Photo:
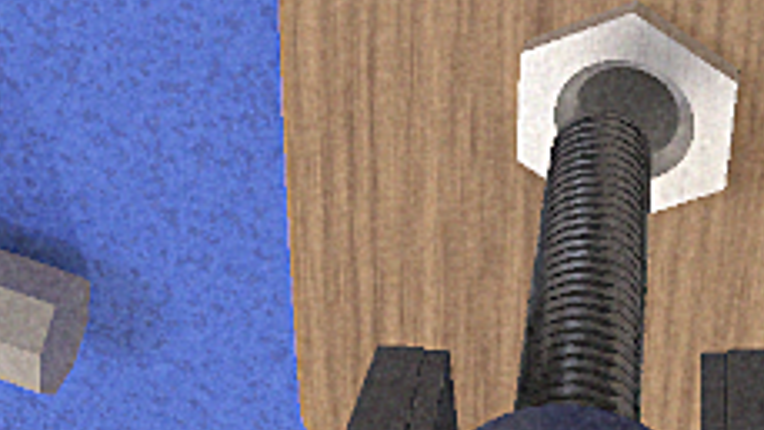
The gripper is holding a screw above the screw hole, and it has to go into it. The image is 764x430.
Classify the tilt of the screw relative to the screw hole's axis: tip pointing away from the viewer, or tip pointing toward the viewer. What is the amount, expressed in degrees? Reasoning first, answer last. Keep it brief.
Tip at (601, 151)
30 mm back along its center line: (586, 307)
If it were straight, that would be at (552, 307)
The difference has a component of 8.9 px toward the viewer
At about 7.7 px/mm, that's 8.9 / 7.7 = 1.2 mm
Its tail end leans asin(1.2 / 30) = 2° that way, so its tip points away from the viewer
Final answer: 2° away
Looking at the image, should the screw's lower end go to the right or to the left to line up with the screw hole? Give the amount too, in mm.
1.5 mm right
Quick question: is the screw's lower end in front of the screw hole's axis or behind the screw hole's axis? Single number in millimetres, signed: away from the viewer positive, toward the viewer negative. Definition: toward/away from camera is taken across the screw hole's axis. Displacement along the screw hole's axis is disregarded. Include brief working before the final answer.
Tip at (601, 151), screw hole at (623, 122)
Gap along the axis ≈ 1.9 mm
Pushed straight in, it lands at (604, 142)
Its miss has a component of 25.4 px away from the viewer
Scale that way ≈ 7.24 px/mm
Offset = 25.4 / 7.24 = 3.5 mm
Final answer: 3.5
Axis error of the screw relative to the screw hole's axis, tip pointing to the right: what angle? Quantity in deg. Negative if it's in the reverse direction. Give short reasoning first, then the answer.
Tip at (601, 151)
30 mm back along its center line: (586, 307)
If it were straight, that would be at (552, 307)
The difference has a component of 33.0 px to the right
At about 9.95 px/mm, that's 33.0 / 9.95 = 3.3 mm
Its tail end leans asin(3.3 / 30) = 6° that way, so its tip points to the left
Final answer: -6
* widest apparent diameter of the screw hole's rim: 108 px
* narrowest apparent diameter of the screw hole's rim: 91 px
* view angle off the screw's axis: 32°
